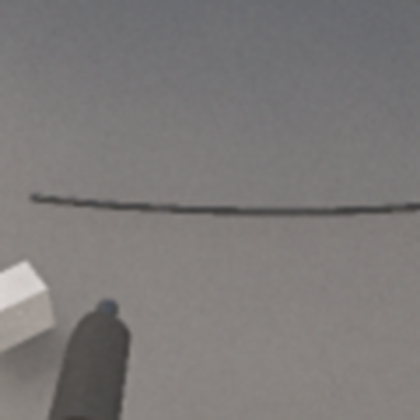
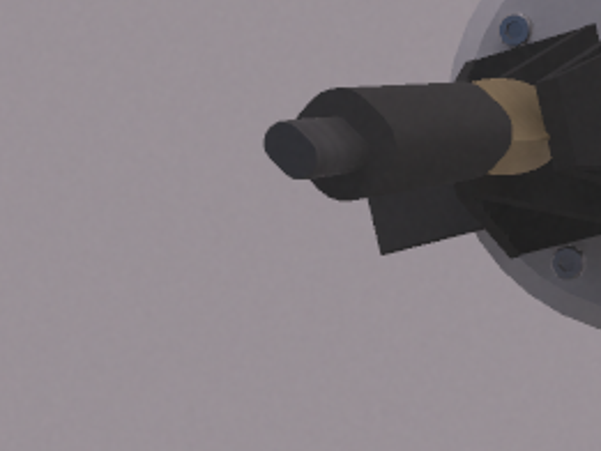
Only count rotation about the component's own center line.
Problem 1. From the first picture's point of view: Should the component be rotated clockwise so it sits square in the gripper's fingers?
no

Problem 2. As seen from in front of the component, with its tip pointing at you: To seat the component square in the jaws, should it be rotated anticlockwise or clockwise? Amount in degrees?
clockwise, 32°
